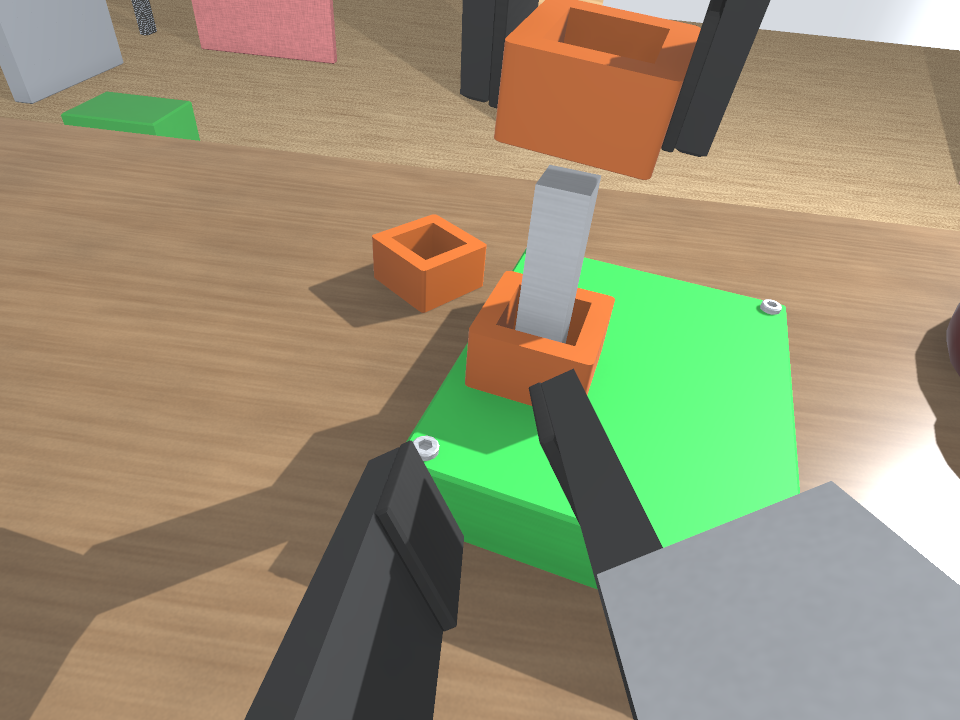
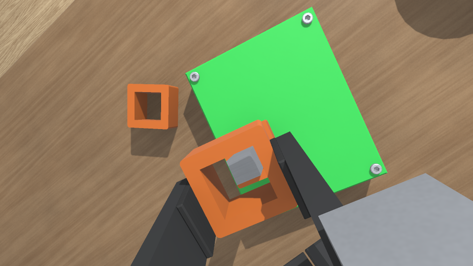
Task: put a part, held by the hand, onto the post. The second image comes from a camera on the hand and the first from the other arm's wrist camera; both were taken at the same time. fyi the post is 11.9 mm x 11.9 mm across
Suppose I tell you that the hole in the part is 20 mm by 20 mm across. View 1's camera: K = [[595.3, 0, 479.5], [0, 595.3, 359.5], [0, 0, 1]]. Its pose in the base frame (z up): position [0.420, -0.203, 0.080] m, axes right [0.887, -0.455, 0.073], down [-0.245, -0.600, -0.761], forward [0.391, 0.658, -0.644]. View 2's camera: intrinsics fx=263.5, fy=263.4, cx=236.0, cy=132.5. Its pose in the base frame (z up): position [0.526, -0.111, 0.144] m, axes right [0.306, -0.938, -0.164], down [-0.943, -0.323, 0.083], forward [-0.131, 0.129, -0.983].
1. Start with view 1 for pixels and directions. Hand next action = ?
Tilt the part's back end 2° left and 6° away from the camera, pivoting on its leading end. Then slide it straight on.
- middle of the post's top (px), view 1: (569, 179)
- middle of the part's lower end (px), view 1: (587, 127)
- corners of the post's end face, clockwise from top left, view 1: (549, 164), (601, 175), (590, 196), (535, 184)
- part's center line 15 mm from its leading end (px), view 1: (605, 50)
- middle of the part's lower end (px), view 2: (241, 168)
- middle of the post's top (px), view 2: (243, 168)
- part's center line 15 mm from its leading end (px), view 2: (239, 180)
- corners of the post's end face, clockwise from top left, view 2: (226, 161), (249, 151), (260, 175), (237, 185)
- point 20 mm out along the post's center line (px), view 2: (235, 179)
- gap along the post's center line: 10.8 mm
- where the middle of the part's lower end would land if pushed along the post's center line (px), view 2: (244, 163)
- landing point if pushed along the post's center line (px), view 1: (577, 178)
